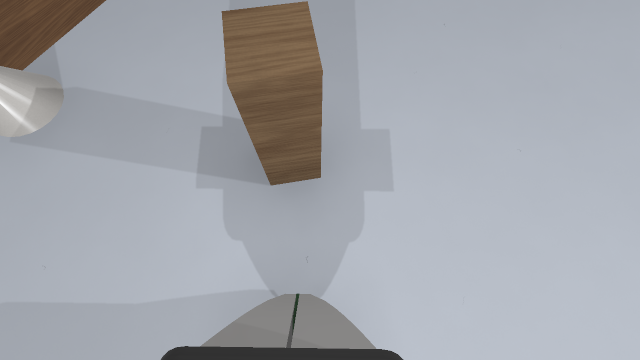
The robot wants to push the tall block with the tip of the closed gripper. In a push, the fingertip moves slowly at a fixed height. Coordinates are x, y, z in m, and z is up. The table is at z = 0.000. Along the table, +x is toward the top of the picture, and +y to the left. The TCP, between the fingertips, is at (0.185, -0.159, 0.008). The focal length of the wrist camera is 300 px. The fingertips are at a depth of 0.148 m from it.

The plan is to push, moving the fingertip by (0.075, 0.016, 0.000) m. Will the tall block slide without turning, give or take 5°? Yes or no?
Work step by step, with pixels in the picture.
The push goes from (297, 308) to (273, 168).
In the picture, it goes mostly up.
The center of mass is at (284, 116). Projected to the push's height, it's at (291, 152).
The push's line passes left of the center of mass.
Pushing up, left of the center of mass, turns it clockwise.
Answer: No
